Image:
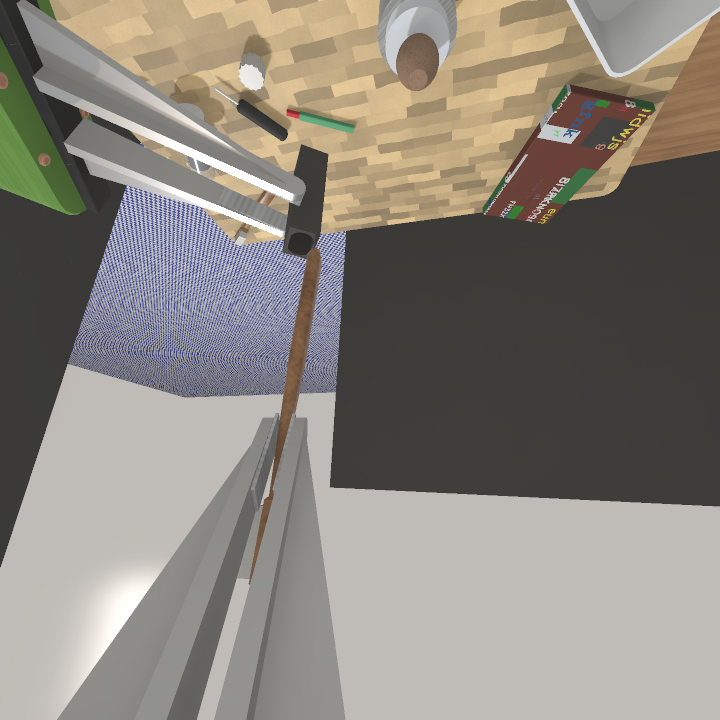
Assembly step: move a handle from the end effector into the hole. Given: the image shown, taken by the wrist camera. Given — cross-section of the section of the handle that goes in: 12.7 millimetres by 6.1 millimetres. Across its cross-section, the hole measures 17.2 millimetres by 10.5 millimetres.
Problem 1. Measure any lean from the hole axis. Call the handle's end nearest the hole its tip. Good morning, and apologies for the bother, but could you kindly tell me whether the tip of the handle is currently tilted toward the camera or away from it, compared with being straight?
Away

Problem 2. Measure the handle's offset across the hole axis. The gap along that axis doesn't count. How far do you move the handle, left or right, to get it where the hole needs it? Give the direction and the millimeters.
7.4 mm left

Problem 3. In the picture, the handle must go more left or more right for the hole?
More left

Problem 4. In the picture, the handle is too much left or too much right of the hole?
Too much right

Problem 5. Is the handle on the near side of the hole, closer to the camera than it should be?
No

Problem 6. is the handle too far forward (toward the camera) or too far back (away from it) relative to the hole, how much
too far back, 1.4 mm

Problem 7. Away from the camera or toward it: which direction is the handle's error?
Away from the camera.

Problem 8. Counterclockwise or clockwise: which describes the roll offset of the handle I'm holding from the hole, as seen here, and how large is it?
Counterclockwise, 18°.

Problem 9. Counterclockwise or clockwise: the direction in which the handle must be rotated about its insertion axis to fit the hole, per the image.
clockwise

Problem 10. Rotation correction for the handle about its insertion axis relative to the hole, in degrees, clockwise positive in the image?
+18

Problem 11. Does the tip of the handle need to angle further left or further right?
Further left

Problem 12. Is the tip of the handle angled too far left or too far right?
Too far right

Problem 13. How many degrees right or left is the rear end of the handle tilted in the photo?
3° left.
